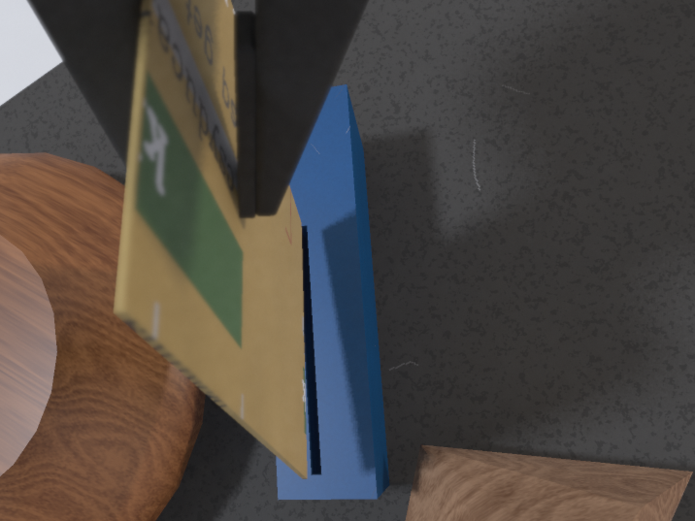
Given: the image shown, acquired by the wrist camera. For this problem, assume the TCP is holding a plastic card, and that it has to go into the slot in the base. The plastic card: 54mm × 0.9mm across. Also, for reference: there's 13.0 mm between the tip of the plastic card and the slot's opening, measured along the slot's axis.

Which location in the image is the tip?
x=302, y=341
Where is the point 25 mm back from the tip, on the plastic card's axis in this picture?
x=279, y=293
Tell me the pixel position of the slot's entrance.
x=309, y=345
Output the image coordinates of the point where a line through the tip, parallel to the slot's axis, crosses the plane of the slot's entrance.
x=313, y=349
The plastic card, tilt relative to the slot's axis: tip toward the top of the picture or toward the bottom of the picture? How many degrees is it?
11° down
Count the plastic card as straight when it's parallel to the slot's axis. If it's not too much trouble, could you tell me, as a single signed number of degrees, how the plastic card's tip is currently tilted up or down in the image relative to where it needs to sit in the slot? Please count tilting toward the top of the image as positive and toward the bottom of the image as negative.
-11°
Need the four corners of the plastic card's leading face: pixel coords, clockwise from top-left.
x=297, y=229, x=301, y=229, x=307, y=471, x=302, y=471
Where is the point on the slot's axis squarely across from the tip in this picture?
x=297, y=337
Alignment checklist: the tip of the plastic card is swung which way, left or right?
left
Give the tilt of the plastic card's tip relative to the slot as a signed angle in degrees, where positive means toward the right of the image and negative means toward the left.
-2°
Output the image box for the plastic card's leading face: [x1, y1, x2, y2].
[297, 229, 307, 471]
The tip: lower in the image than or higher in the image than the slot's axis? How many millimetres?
0.8 mm lower
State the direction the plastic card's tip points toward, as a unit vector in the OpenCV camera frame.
[0.24, 0.37, 0.90]
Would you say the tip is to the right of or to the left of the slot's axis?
right
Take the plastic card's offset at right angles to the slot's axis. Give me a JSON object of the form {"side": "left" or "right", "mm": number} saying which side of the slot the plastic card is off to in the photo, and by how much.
{"side": "right", "mm": 1.0}
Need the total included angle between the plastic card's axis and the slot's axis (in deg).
11
